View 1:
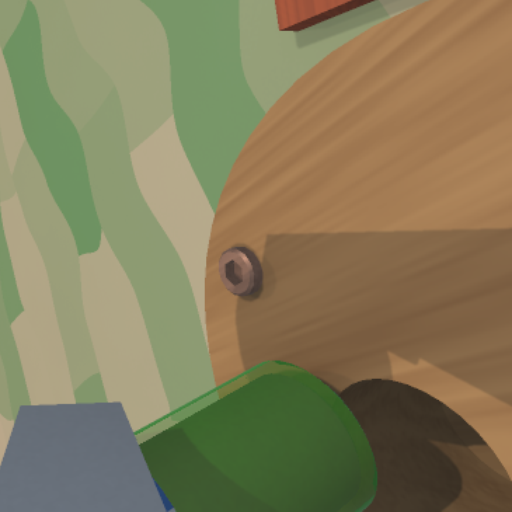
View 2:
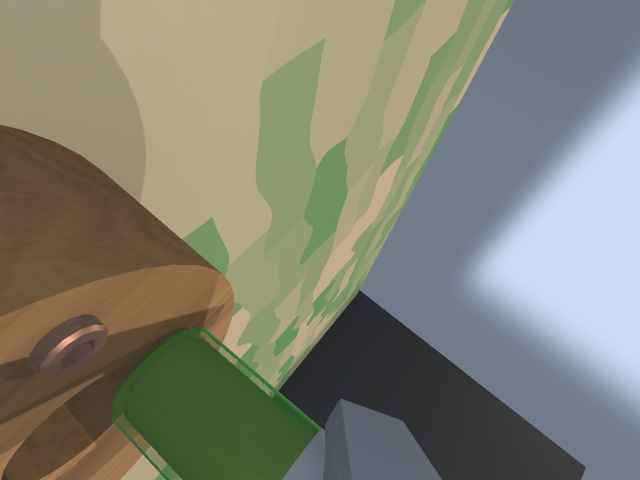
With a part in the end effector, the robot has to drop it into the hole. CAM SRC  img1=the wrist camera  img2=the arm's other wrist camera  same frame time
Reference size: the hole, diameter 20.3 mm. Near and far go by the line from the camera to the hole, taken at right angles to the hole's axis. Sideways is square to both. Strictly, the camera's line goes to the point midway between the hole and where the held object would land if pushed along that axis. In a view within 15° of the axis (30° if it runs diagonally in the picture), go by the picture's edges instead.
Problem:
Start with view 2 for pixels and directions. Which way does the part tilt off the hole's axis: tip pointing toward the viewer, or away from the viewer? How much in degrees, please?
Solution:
7.0° away
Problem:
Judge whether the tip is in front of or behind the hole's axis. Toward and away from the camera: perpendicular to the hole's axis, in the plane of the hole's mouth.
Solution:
behind
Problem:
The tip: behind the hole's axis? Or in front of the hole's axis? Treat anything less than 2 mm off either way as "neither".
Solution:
behind
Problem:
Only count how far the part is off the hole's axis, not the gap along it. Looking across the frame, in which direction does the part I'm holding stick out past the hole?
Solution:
To the right.
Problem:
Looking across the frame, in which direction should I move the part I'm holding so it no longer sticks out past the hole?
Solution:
To the left.
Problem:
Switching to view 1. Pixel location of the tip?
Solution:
(307, 430)
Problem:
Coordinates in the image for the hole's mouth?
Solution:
(411, 475)
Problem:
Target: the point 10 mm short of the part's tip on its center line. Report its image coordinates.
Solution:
(253, 467)
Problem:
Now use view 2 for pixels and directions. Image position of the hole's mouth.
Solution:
(84, 421)
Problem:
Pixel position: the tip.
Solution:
(162, 371)
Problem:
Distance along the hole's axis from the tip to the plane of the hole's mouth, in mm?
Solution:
1.2 mm
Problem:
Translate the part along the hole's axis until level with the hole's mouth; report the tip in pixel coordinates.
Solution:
(157, 366)
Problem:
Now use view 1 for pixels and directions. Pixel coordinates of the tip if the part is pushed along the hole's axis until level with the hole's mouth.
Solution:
(314, 427)
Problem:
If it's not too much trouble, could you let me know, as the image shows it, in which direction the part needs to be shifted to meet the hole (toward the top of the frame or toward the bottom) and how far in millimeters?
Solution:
Toward the bottom of the frame, 8.3 mm
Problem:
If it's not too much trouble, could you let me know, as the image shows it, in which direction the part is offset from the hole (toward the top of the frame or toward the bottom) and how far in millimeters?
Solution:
Toward the top of the frame, 8.3 mm
